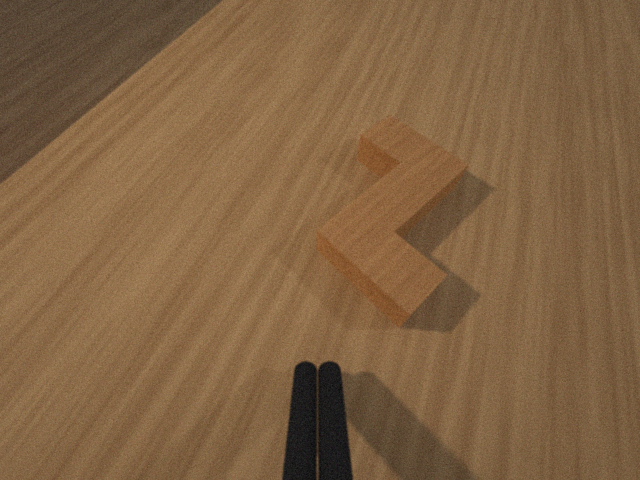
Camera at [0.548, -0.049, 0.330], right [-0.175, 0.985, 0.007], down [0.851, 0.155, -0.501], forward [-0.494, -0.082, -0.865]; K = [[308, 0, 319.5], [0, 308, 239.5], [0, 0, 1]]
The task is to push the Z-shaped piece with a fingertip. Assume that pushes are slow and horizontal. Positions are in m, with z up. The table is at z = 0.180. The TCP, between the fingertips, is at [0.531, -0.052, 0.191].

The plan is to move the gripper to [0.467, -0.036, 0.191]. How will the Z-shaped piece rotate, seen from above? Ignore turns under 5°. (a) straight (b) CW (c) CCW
a

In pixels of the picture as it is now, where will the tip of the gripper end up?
[370, 244]

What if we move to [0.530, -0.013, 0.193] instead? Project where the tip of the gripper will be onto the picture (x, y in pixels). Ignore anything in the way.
[411, 386]

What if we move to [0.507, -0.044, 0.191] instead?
[343, 317]
